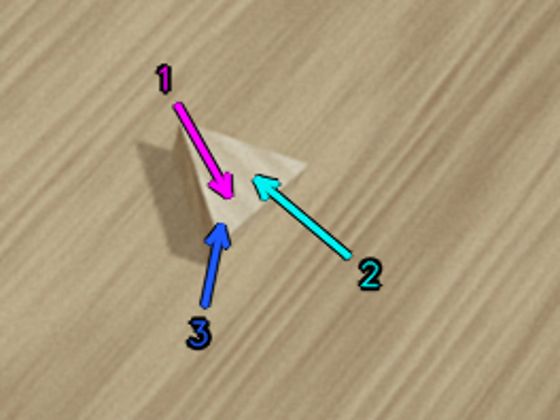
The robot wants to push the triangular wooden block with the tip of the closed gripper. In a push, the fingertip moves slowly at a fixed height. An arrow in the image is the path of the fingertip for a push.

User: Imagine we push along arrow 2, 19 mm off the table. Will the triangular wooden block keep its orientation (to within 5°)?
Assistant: No
